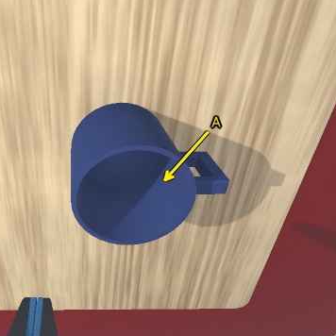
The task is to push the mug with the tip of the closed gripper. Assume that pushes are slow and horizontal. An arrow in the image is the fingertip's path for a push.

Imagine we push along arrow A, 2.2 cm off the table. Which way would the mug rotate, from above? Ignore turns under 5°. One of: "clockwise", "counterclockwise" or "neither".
clockwise
